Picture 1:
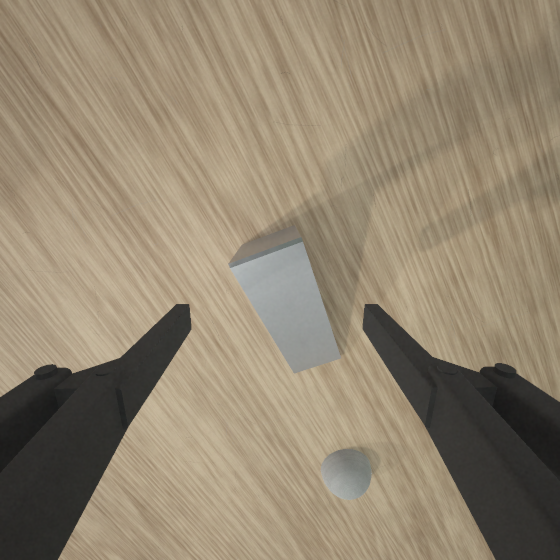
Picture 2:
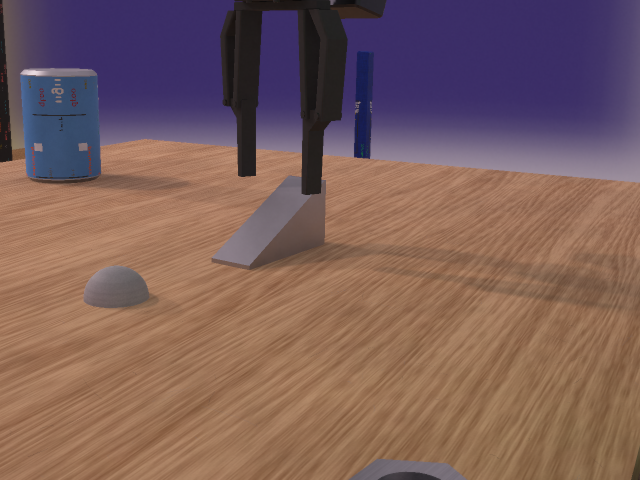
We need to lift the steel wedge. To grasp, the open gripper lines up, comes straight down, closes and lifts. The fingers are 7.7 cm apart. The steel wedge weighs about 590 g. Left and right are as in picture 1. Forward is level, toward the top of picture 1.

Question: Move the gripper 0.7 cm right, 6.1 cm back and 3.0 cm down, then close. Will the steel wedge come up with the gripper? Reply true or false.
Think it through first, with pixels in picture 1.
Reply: Open fingertips: (225, 389) and (352, 389)
Their height above the table: 1.7 cm
Way in: clear.
Between the pads: nothing. They close 1.1 cm short of it.
Answer: false

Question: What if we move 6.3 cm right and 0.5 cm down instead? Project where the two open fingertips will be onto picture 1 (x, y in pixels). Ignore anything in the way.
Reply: (330, 311) and (494, 311)

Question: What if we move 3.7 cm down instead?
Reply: (209, 290) and (344, 289)

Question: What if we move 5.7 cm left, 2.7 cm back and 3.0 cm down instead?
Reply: (110, 339) and (245, 338)

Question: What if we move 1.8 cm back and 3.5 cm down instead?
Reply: (211, 320) and (343, 320)

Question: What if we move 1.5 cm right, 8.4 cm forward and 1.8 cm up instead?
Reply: (196, 84) and (452, 85)
